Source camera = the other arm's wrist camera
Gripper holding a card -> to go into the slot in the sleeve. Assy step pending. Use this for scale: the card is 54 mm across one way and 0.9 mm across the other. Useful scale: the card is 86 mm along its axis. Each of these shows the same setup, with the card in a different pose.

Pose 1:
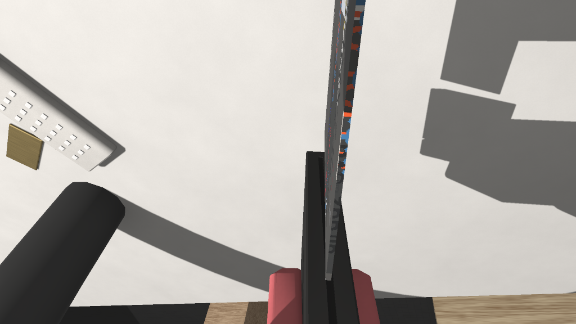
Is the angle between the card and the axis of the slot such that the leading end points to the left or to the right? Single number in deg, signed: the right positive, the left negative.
0
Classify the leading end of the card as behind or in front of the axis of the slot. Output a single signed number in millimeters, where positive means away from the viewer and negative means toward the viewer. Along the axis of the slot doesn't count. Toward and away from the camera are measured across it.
5.1
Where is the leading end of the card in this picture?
(326, 184)
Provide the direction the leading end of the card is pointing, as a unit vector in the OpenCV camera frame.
[-0.01, 0.85, 0.52]

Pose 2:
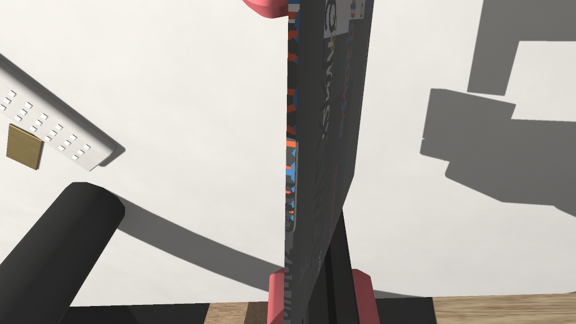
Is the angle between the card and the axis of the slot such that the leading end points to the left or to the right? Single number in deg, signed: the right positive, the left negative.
1
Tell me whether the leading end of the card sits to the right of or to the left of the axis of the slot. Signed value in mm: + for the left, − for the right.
-1.7
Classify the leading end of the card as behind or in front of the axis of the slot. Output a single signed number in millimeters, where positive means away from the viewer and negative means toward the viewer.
-8.6
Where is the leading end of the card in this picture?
(331, 233)
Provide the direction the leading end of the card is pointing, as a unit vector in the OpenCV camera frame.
[-0.02, 0.91, 0.42]

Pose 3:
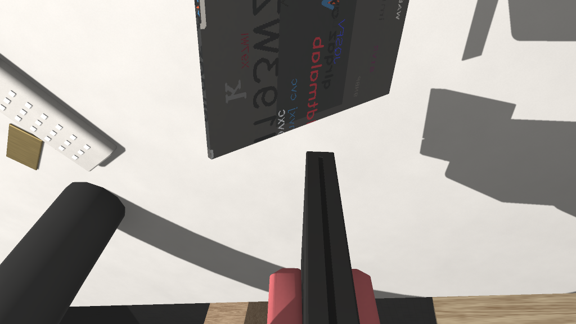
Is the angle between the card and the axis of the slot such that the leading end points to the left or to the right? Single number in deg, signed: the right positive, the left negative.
-2
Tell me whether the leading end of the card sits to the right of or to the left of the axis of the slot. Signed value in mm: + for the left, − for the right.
2.7
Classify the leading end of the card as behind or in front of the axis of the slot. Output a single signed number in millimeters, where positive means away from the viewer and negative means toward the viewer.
5.7
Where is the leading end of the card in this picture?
(320, 118)
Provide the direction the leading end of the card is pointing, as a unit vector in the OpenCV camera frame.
[-0.05, 0.86, 0.51]

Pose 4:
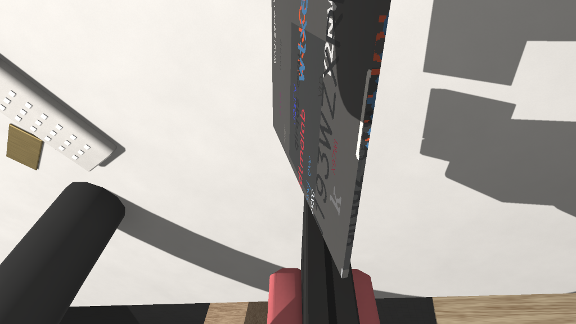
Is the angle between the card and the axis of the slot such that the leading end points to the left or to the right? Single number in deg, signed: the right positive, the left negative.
0
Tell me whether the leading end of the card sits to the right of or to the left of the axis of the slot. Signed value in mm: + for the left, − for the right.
6.5
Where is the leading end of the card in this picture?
(297, 177)
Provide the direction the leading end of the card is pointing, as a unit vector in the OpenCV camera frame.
[-0.01, 0.86, 0.50]

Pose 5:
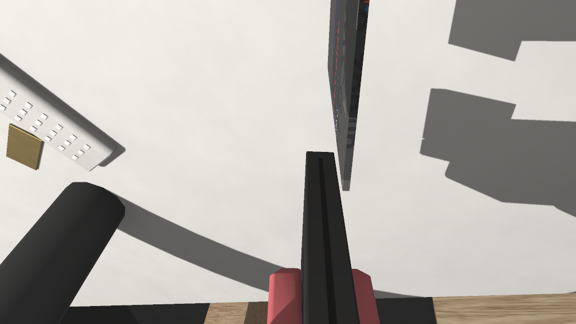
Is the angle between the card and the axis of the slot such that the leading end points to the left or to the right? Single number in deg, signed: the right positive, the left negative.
1
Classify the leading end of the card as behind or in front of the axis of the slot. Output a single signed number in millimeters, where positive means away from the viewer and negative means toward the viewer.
3.2
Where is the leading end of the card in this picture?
(334, 108)
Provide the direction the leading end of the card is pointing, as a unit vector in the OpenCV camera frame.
[0.02, 0.84, 0.54]

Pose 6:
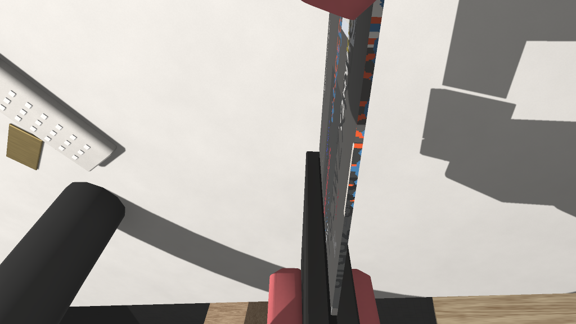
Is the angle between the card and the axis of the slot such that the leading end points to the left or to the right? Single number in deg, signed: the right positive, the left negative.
0
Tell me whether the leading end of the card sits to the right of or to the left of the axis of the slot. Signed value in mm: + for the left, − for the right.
0.1
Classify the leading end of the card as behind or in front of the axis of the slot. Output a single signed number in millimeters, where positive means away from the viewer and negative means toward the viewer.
0.1
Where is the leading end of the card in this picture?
(325, 205)
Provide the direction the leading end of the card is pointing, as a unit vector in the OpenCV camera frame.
[-0.02, 0.86, 0.51]

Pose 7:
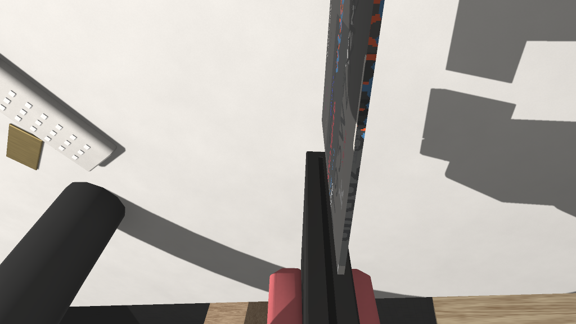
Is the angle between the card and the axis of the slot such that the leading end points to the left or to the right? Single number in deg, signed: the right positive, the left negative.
0
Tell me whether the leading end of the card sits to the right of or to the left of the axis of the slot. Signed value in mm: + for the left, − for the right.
0.0
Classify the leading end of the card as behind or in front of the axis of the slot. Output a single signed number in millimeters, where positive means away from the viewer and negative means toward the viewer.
0.0
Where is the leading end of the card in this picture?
(329, 171)
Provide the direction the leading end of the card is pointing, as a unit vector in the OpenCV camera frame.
[-0.01, 0.86, 0.50]

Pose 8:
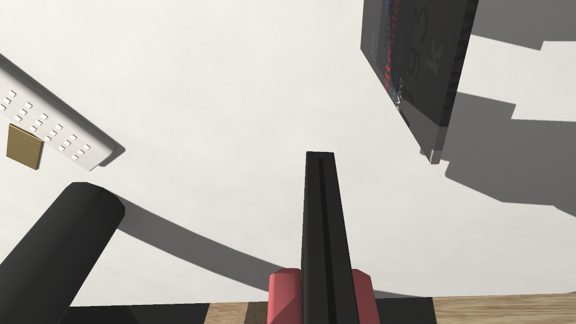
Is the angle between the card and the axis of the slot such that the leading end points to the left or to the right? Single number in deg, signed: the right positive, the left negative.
3
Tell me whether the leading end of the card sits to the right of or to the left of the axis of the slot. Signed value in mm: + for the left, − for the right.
-8.2
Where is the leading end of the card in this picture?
(383, 84)
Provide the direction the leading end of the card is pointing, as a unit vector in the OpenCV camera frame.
[0.04, 0.85, 0.53]
